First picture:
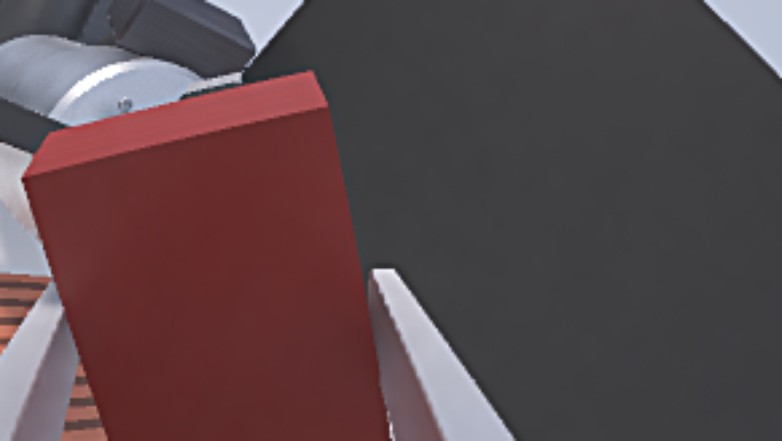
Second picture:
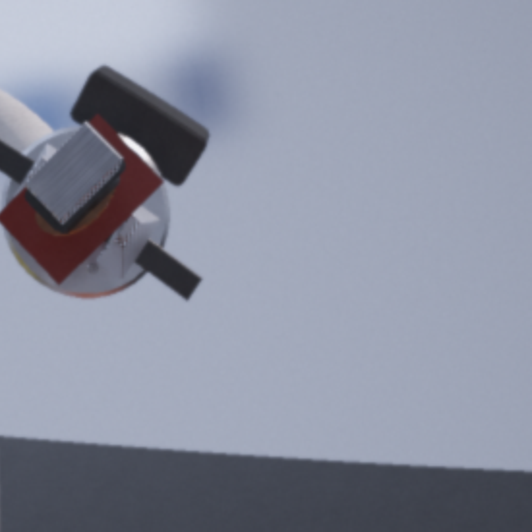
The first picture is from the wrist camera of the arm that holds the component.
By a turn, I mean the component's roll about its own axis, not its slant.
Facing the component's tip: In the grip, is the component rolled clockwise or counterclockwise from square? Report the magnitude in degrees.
clockwise, 13°
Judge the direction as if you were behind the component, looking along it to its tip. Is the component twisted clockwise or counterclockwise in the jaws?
counterclockwise
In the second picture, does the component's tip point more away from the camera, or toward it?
toward
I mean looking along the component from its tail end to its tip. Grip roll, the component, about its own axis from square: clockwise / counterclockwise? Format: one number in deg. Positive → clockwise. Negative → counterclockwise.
-13
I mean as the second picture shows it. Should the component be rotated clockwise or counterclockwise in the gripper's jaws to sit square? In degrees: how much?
counterclockwise, 13°
